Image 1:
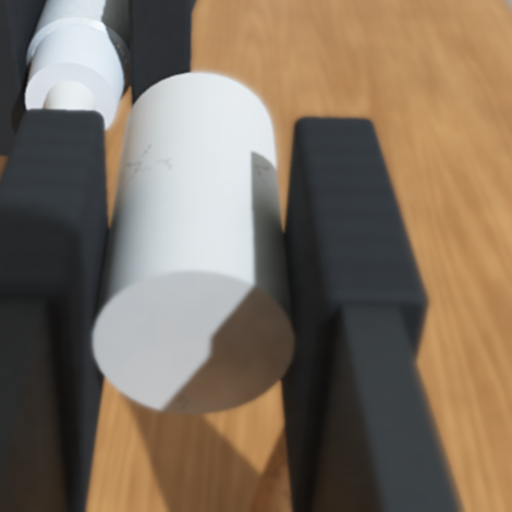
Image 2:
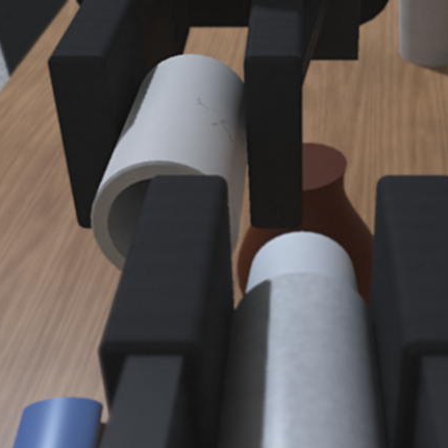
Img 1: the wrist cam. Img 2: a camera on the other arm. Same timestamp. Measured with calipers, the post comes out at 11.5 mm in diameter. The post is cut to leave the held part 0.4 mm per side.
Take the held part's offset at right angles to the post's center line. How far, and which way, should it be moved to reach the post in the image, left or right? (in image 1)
14.4 mm left
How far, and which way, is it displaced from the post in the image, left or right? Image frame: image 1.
14.4 mm right
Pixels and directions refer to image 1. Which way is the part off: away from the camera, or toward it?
toward
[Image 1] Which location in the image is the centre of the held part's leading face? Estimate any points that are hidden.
[198, 137]
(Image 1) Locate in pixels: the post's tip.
[64, 128]
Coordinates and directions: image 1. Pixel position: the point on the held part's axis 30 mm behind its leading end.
[193, 335]
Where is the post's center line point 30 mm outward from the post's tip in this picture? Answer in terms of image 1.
[15, 317]
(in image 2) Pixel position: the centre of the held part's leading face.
[164, 228]
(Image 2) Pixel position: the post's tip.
[302, 246]
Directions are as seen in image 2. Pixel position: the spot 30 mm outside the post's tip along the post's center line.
[302, 126]
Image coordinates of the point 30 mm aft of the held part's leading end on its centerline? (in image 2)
[194, 114]
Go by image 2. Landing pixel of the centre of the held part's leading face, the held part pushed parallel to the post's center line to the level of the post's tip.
[161, 240]
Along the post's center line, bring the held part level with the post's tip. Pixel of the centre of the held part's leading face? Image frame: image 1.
[199, 126]
